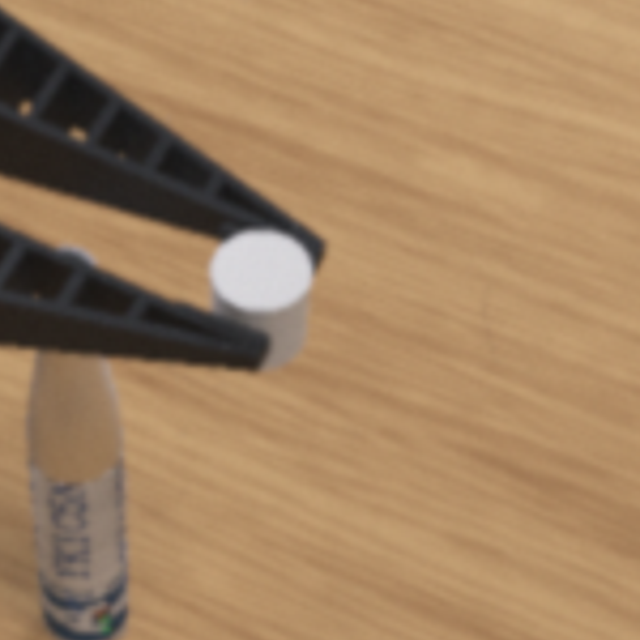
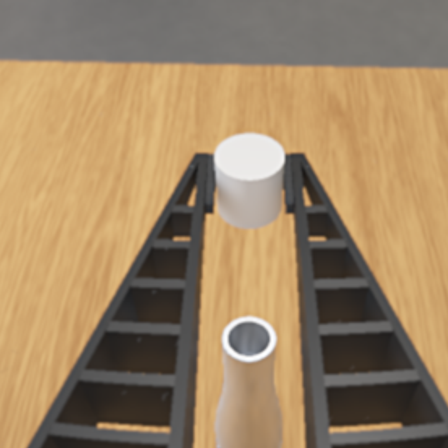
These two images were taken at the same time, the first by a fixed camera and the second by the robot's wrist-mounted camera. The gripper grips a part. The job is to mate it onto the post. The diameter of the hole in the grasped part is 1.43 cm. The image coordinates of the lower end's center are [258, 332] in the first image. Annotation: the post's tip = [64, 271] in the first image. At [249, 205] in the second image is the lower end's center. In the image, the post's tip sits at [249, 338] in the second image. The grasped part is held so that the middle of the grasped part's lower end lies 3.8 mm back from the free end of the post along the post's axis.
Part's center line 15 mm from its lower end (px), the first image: [260, 281]
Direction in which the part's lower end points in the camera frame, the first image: [0.06, 0.54, 0.84]
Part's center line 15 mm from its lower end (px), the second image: [249, 164]
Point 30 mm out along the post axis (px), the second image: [248, 257]
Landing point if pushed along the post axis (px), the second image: [249, 215]
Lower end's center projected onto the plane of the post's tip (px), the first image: [257, 345]

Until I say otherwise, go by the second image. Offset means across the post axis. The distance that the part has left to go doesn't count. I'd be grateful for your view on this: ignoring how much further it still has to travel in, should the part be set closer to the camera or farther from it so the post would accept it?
closer

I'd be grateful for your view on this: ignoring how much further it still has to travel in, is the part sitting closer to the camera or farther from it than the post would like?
farther

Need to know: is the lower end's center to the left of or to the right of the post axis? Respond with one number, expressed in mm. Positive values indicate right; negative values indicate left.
0

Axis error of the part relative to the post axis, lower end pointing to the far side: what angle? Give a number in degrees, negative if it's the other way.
0

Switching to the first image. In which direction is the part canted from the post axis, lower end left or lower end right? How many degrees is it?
0 degrees
